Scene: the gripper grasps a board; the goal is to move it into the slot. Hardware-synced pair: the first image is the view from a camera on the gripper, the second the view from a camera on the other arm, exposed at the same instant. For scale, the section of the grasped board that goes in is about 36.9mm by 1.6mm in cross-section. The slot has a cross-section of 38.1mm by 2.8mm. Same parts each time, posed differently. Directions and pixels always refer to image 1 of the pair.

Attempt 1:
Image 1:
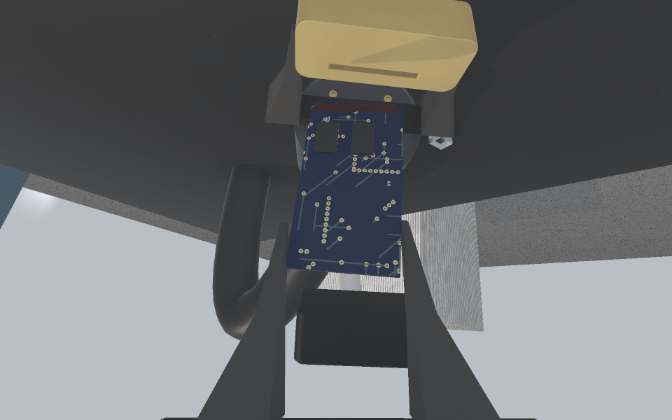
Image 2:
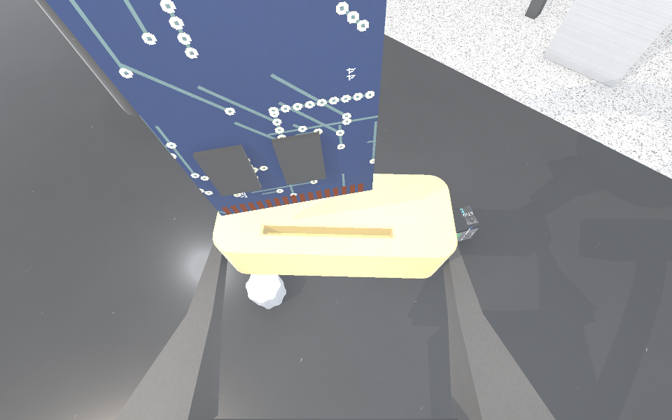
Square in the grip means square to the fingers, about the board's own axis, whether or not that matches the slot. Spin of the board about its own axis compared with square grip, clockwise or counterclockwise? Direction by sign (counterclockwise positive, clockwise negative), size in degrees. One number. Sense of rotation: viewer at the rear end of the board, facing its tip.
3
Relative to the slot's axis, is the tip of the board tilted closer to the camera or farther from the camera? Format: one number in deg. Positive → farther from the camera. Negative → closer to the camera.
1
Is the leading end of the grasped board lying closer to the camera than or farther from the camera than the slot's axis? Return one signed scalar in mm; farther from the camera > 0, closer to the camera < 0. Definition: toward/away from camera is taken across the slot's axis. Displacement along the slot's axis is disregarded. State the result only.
-1
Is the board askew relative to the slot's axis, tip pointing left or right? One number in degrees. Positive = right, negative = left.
4
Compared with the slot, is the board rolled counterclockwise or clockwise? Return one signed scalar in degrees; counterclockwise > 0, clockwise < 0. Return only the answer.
11
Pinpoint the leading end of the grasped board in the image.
(357, 105)
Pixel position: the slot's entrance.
(374, 72)
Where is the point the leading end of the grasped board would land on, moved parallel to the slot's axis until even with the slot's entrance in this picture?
(357, 70)

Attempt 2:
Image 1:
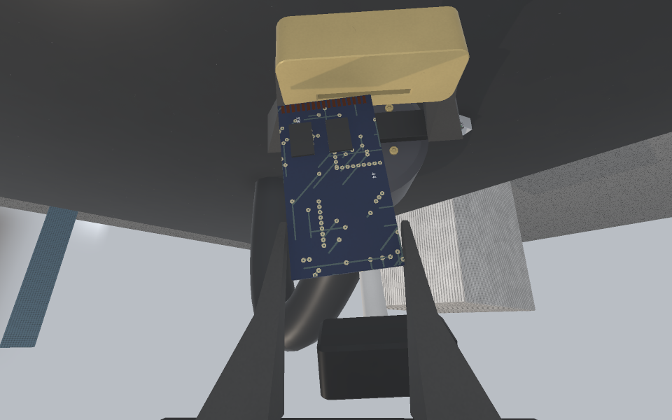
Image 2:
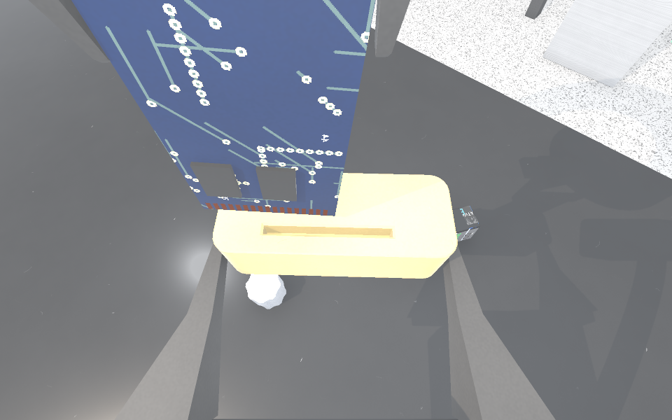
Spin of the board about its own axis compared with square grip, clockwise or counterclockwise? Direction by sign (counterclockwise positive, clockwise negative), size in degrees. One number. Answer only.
0
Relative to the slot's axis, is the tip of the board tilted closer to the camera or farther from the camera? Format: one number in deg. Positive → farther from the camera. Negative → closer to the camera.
-1
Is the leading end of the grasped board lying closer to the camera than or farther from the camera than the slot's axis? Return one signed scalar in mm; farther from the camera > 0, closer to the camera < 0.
-4
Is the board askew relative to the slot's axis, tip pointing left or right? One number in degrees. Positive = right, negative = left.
-4
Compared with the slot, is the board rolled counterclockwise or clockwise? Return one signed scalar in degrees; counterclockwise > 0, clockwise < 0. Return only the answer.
0
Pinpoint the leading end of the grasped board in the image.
(324, 101)
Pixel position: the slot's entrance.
(364, 94)
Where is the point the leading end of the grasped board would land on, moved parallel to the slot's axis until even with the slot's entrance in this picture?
(323, 91)

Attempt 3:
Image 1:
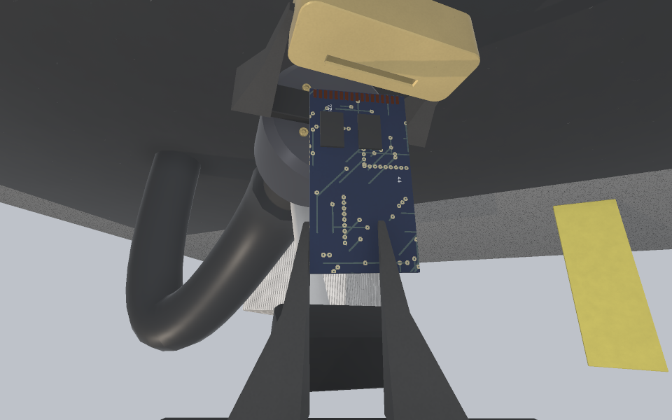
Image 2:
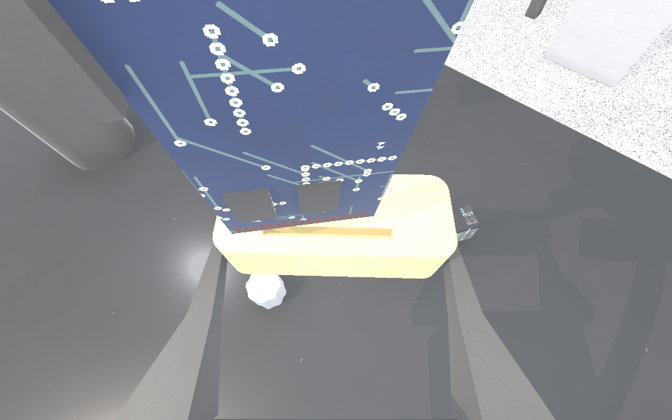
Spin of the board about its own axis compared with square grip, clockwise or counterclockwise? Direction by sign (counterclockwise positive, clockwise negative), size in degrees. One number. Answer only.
-11
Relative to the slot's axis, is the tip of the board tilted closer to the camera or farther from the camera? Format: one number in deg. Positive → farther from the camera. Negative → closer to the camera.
-6
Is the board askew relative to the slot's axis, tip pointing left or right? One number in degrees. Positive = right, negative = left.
0
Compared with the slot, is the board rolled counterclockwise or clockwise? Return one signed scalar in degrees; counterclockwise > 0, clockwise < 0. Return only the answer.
10
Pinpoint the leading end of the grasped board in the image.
(357, 93)
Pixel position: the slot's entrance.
(372, 71)
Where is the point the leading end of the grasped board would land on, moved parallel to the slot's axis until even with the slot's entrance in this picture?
(356, 72)

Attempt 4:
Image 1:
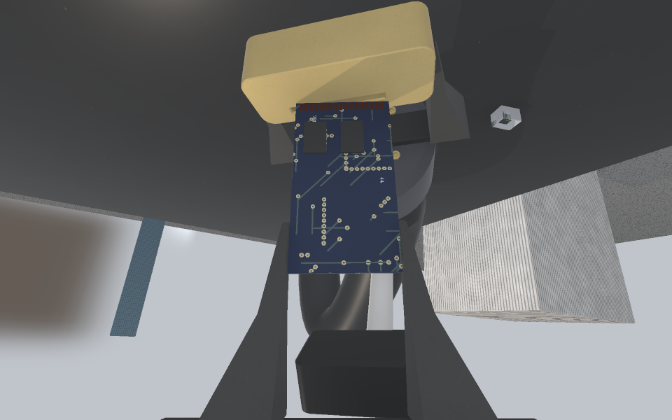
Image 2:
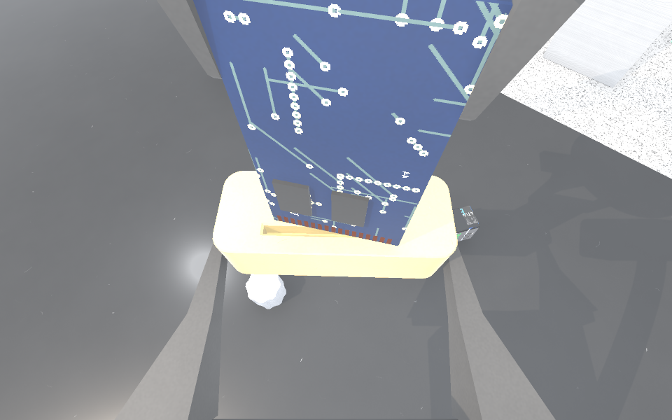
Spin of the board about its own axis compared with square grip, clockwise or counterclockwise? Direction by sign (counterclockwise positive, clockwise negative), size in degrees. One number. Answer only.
0
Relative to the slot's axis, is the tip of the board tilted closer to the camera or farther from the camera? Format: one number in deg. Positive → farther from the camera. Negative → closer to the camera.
0
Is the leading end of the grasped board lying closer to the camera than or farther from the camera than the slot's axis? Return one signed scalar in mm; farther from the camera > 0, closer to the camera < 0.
0
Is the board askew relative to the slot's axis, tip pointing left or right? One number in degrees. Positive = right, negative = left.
0
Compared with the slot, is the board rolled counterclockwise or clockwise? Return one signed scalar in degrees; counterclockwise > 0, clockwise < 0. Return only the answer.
-11
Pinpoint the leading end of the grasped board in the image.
(342, 103)
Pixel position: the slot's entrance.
(336, 103)
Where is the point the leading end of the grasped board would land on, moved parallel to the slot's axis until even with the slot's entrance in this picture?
(342, 102)
